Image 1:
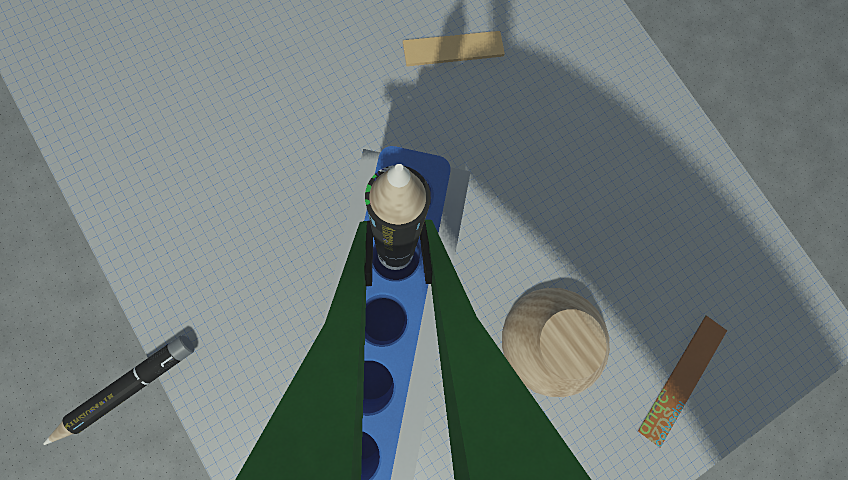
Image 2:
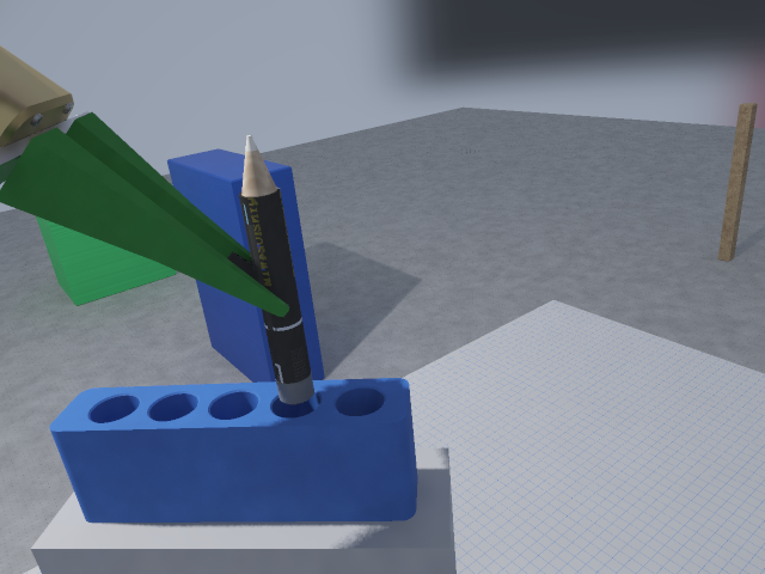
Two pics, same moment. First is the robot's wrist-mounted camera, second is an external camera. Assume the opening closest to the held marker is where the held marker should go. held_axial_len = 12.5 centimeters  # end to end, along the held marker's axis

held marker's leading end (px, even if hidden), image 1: x=395, y=252
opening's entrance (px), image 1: x=395, y=255
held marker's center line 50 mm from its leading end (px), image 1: x=396, y=233
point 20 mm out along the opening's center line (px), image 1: x=396, y=249
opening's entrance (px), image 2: x=296, y=402
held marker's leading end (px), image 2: x=297, y=395
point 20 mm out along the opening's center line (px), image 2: x=289, y=367
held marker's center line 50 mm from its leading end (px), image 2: x=280, y=302
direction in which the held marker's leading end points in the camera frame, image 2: [0.10, 0.91, 0.40]
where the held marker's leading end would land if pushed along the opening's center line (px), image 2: x=298, y=401
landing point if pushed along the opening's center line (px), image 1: x=395, y=253
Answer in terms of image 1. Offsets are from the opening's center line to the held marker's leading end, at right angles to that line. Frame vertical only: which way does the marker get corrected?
Toward the bottom
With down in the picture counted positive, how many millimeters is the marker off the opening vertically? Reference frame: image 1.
-1 mm
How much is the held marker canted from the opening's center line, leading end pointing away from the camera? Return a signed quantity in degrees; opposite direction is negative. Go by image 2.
0
